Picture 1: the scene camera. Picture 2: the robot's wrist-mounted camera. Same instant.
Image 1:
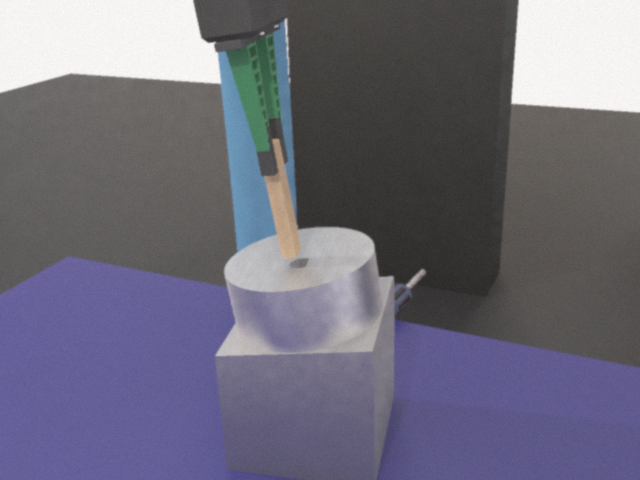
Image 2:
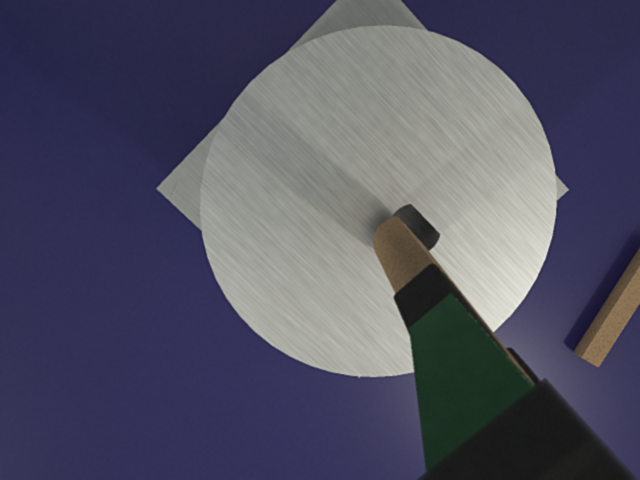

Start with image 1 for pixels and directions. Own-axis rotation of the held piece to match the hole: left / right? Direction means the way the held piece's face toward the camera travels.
Right

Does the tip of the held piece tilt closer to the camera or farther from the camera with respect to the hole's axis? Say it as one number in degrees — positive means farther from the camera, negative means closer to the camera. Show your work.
If it were straight, the held piece would be seen about 68° from end-on
It's seen about 65° from end-on
Its tail end leans 68 - 65 = 3° closer to the camera, so its tip points farther from the camera
=> 3

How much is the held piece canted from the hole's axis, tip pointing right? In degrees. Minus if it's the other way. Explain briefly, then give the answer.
Tip at (293, 253)
50 mm back along its center line: (281, 196)
If it were straight, that would be at (281, 195)
The difference has a component of 0.9 px left
At about 1.28 px/mm, that's 0.9 / 1.28 = 0.7 mm
Its tail end leans asin(0.7 / 50) = 1° that way, so its tip points right
=> 1

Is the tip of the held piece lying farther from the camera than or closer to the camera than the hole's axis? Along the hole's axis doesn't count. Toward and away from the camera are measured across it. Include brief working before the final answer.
Image 1: tip at (293, 253), hole at (300, 263)
Image 2: tip at (399, 241), hole at (414, 230)
Let g be the gap along the axis, d the offset away from image 1's camera, and s the offset to the right in image 1
s ≈ -4.8 mm
In image 1 it looks 8.6 mm out along the axis: 0.92 g + 0.39 d = 8.6
In image 2 it looks 0.1 mm out along the axis: 0.29 g - 0.87 d - 0.39 s = 0.1
Solving: g = 7.4 mm, d = 4.5 mm
=> Farther
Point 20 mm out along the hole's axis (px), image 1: (296, 240)
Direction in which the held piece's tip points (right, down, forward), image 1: [0.17, 0.90, 0.41]
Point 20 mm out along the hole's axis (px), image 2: (425, 244)
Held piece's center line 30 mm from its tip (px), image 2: (418, 269)
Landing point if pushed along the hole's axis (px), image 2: (396, 236)
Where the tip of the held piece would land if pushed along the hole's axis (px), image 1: (294, 262)

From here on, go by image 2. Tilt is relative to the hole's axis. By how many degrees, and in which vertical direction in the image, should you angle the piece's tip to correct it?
2° down

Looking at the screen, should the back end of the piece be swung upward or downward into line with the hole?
upward
